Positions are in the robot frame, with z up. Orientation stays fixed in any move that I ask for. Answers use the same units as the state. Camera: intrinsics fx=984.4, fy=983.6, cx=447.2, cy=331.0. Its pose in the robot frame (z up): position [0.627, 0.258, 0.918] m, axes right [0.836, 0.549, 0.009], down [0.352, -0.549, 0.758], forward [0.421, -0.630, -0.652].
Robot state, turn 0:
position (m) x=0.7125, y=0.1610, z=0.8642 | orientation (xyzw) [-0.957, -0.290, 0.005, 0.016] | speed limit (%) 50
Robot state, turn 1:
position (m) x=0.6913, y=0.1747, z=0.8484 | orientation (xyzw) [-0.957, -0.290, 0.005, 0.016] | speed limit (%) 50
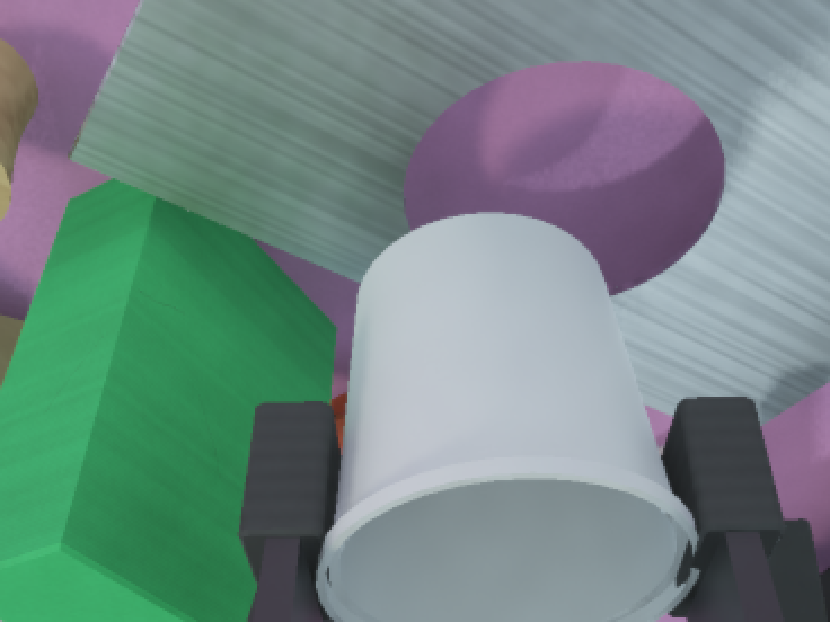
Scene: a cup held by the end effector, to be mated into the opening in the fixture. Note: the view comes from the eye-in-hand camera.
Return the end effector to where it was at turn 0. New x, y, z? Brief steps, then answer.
Now at x=0.6913, y=0.1747, z=0.8484
Move by x=0.0212, y=-0.0137, z=0.0158
x: 0.6913 + 0.0212 = 0.7125
y: 0.1747 - 0.0137 = 0.1610
z: 0.8484 + 0.0158 = 0.8642
So: x=0.7125, y=0.1610, z=0.8642
